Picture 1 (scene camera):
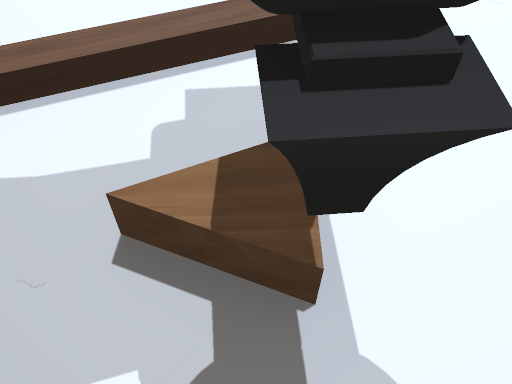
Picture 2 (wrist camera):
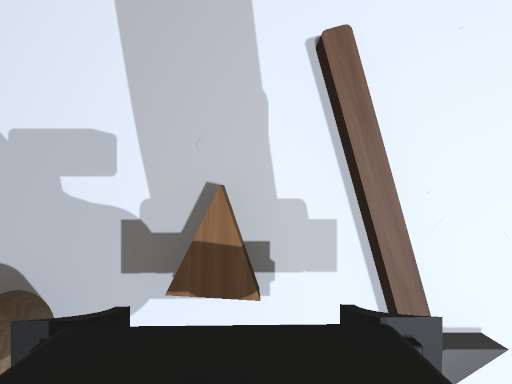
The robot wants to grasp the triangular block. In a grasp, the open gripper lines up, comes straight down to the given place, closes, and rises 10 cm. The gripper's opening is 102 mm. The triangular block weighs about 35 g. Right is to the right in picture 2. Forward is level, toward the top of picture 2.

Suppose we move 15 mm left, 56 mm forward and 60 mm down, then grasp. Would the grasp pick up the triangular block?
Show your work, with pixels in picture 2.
Open fingertips: (142, 198) and (291, 198)
Their height above the table: 11 mm
Way in: clear.
The fingers overlap it by 15 mm from their tips.
Width at the pads: 14 mm
Once gripped, the pads press on it about 25° from head-on.
Weight: about 35 g
Center of mass: (217, 255), 39 mm horizontally from the middle of where it's gripped
The pads can hold that.
Answer: Yes.

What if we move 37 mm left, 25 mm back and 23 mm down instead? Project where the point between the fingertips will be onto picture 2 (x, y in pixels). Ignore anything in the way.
(172, 344)

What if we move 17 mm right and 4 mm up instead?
(272, 321)

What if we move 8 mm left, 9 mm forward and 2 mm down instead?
(220, 298)

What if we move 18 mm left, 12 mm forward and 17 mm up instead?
(191, 306)
